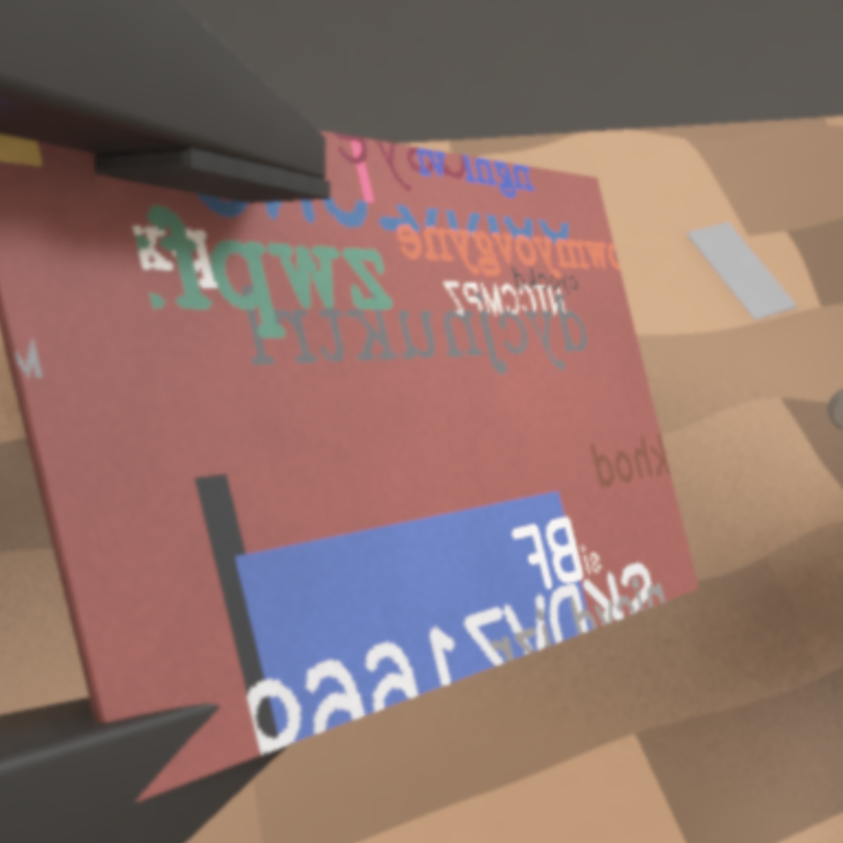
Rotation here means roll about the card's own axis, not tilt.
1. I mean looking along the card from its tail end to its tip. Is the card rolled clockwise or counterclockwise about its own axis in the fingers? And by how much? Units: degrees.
Counterclockwise, 13 degrees
